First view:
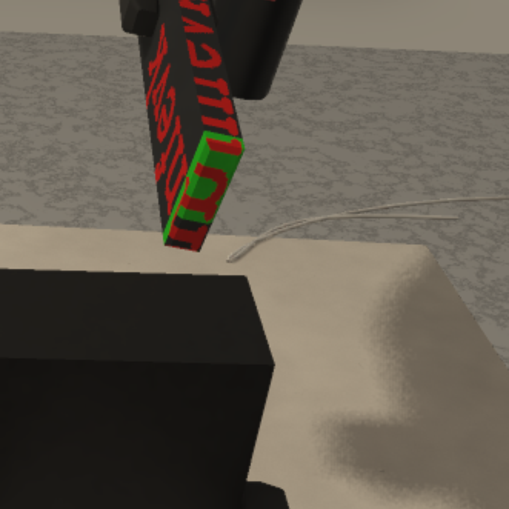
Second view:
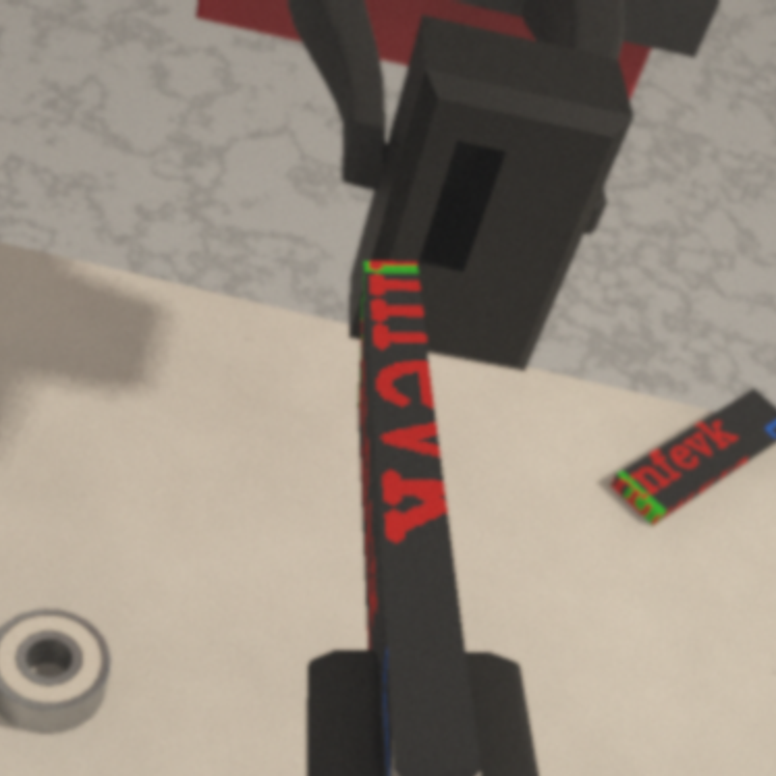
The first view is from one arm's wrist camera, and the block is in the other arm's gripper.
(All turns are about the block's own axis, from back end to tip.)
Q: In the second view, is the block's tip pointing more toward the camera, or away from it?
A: away
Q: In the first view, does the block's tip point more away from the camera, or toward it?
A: toward
